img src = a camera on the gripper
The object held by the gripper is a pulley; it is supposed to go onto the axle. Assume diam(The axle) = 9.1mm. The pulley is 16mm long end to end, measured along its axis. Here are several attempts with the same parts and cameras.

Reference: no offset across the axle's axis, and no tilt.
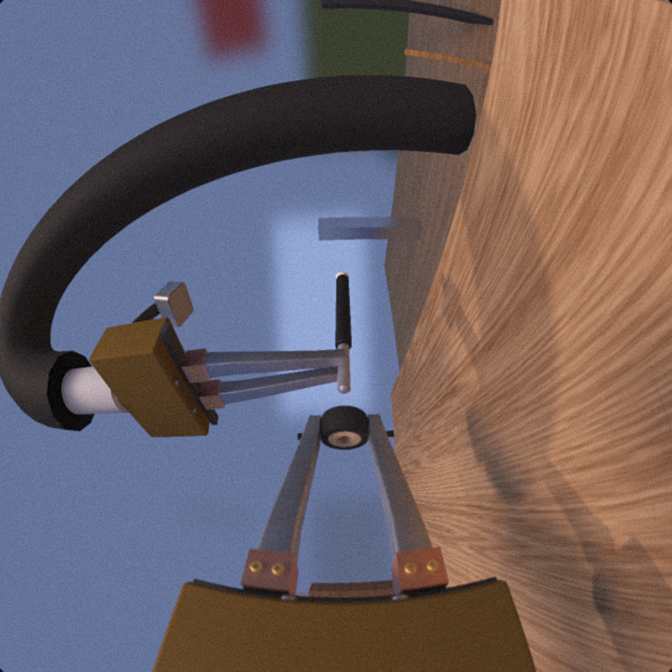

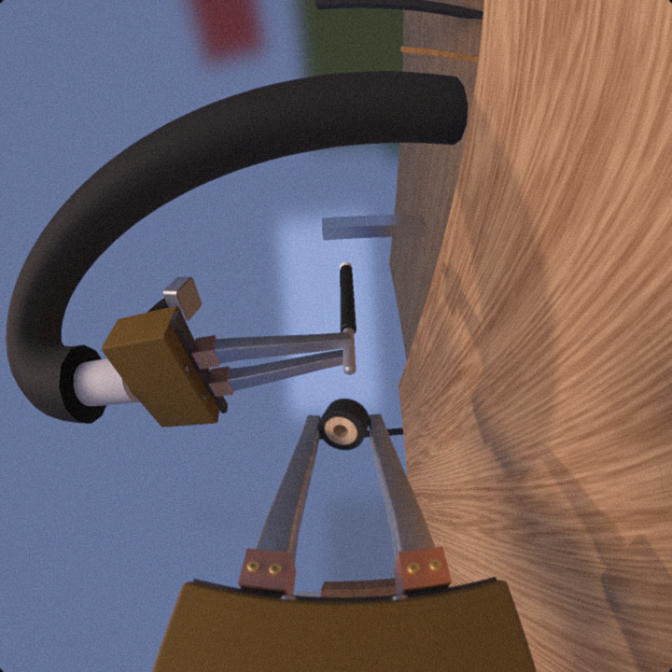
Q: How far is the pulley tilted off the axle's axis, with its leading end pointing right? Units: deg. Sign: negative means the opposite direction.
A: 15
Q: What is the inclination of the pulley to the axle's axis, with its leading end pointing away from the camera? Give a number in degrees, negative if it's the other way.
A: 26
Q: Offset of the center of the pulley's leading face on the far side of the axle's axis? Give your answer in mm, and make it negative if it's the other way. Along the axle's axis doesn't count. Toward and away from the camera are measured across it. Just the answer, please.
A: 5.4
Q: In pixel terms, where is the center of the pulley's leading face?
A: (347, 417)

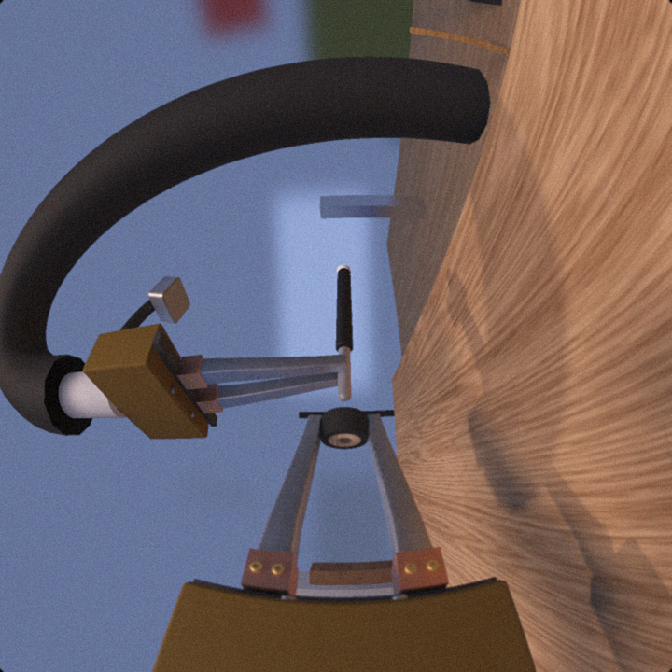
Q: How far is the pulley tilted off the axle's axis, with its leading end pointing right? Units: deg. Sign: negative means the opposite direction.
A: 0
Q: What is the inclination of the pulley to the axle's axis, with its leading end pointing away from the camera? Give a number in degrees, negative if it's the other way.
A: 0
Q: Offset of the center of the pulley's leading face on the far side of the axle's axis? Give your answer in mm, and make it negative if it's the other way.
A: -0.1
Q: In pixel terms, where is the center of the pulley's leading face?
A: (344, 417)

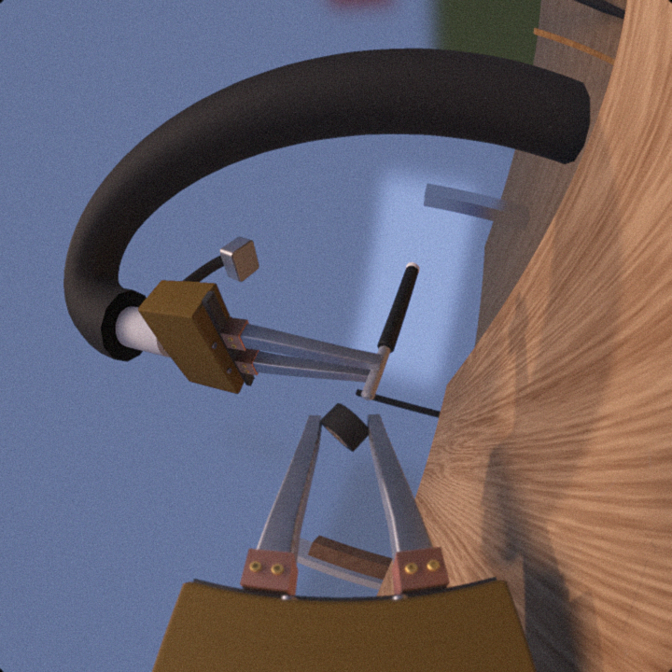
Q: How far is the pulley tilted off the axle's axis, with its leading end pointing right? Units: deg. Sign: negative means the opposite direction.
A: 21
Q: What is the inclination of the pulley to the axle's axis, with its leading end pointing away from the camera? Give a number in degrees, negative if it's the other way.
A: -12
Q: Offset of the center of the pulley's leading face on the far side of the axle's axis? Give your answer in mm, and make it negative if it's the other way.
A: -1.4
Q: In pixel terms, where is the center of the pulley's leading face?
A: (354, 418)

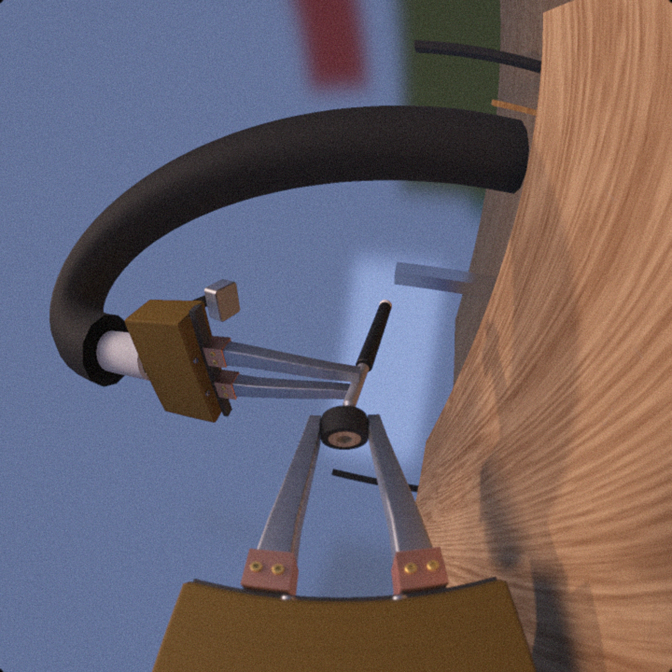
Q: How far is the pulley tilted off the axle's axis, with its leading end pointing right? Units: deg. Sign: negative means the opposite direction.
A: -18
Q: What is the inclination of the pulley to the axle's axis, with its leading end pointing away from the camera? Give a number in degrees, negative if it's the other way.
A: -5
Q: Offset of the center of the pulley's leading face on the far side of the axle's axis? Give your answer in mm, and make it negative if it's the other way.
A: 0.0
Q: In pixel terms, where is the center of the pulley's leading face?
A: (344, 417)

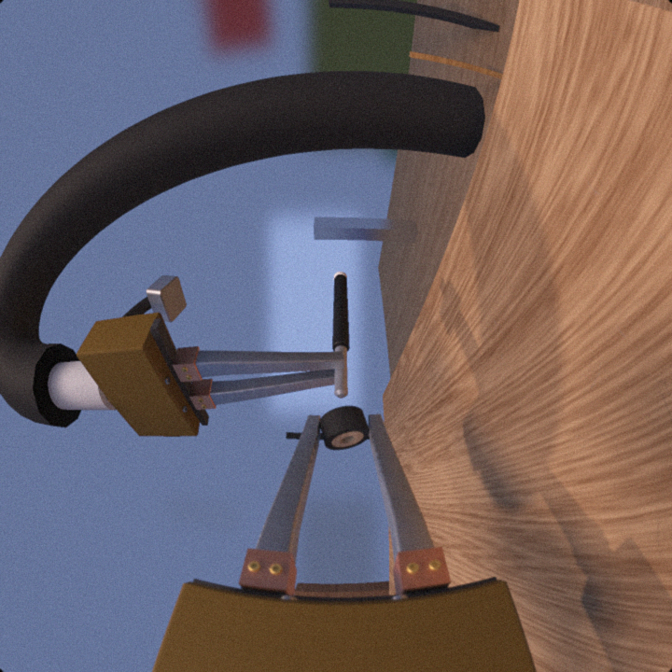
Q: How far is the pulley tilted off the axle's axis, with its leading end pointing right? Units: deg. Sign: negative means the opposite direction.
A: -14
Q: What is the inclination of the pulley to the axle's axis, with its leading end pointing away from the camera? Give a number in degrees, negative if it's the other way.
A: -3
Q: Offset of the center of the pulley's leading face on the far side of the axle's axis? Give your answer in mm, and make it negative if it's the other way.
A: 3.9
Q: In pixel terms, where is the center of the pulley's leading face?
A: (341, 417)

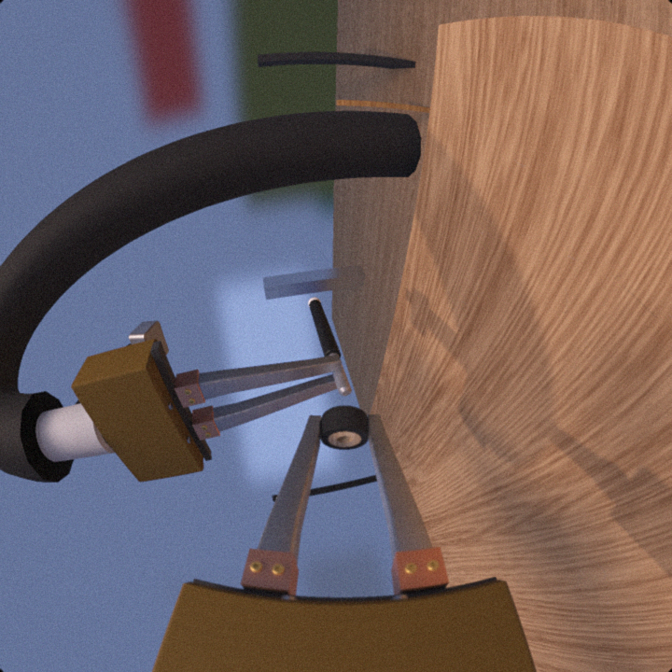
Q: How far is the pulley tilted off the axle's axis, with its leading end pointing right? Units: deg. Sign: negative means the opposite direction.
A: 14
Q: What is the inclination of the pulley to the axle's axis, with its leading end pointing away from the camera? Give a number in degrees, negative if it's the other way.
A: -8
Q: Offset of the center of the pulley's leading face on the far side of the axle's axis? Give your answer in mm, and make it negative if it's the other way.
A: 2.2
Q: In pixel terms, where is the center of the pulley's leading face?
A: (344, 417)

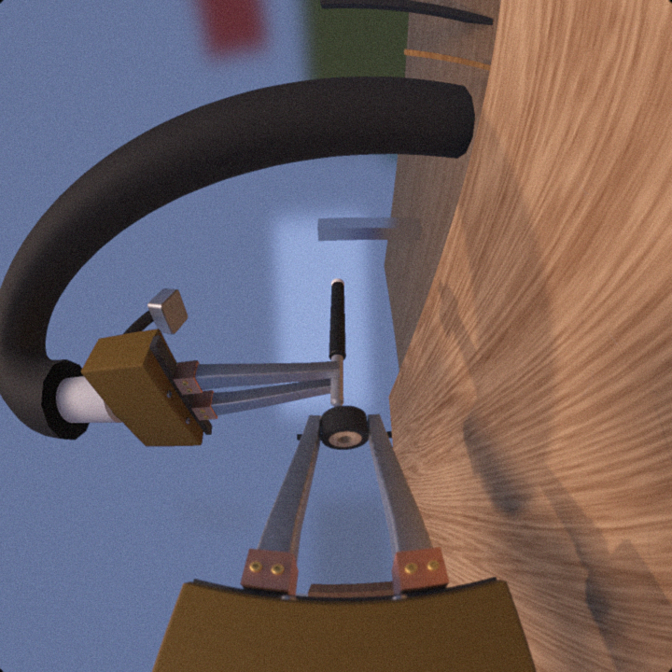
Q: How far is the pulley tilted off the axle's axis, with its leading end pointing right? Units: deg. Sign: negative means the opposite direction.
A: -3
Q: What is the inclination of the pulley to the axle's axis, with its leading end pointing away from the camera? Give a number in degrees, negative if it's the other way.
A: 0
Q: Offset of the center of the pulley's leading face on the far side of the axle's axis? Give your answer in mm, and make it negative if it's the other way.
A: -3.0
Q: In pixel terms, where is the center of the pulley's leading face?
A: (343, 417)
